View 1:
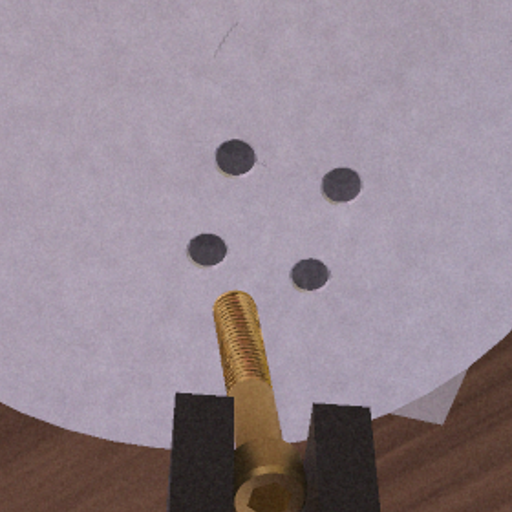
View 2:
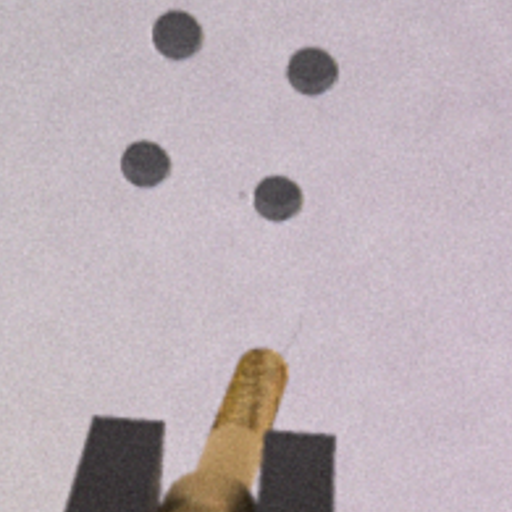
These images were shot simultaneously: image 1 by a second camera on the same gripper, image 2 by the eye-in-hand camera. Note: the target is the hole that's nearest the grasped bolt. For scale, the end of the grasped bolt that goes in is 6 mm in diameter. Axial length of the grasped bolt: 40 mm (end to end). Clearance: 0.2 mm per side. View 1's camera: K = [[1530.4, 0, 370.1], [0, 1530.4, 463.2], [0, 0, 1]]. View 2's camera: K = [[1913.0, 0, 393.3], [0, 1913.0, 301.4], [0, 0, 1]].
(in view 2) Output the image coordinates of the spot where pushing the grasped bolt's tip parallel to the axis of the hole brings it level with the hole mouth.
(277, 228)

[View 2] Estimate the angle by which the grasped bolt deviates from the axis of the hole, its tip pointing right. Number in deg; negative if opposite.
+5.9

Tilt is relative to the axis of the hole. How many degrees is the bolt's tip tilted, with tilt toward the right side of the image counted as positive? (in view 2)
5.9°

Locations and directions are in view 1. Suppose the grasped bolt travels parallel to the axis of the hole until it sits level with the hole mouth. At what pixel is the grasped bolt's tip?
(235, 136)

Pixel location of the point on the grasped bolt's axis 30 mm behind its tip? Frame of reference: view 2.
(217, 494)

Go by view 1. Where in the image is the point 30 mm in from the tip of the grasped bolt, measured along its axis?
(259, 446)

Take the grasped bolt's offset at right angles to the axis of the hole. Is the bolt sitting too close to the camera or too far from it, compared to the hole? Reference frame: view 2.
Too far

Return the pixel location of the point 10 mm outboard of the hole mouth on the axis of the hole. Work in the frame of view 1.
(235, 190)

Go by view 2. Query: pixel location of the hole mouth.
(276, 200)

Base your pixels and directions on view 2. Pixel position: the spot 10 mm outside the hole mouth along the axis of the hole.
(274, 224)

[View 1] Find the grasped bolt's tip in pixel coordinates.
(234, 307)

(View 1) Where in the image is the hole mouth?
(235, 159)

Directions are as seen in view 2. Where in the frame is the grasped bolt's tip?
(263, 370)
